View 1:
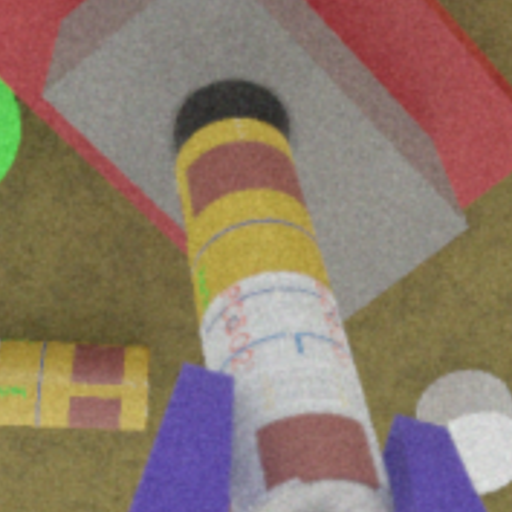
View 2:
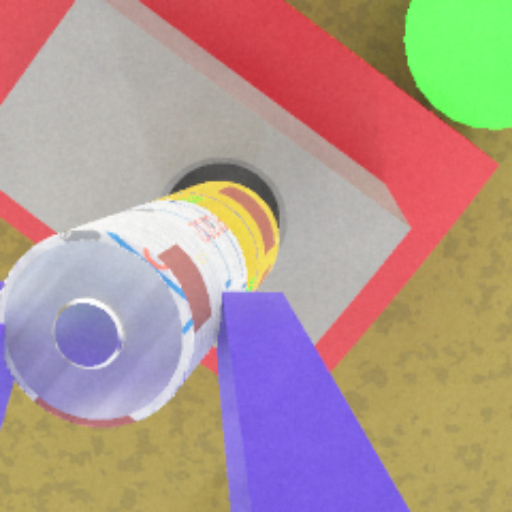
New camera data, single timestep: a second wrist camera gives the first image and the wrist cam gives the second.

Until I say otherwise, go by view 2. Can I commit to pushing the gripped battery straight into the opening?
No. Tilt the gripped battery's back end 9° right and 8° to the far side, pivoting on its tip. Then push it straight in.
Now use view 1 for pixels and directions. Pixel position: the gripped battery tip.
(233, 164)
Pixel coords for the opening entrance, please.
(232, 136)
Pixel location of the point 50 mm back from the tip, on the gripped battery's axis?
(292, 421)
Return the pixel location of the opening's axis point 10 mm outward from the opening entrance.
(234, 165)
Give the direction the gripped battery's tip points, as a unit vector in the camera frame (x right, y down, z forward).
[-0.17, -0.52, 0.84]
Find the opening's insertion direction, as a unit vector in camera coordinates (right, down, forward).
[-0.07, -0.36, 0.93]
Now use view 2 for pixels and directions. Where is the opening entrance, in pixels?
(221, 221)
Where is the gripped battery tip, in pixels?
(220, 239)
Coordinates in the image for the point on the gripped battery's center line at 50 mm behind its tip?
(135, 300)
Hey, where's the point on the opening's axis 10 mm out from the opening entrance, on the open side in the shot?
(218, 238)
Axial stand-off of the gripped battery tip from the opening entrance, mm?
10.1 mm
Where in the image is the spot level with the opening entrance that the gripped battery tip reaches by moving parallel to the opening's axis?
(222, 222)
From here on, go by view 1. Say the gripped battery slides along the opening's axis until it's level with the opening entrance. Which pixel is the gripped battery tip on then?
(231, 135)
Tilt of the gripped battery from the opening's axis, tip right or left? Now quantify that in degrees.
Left, 5°
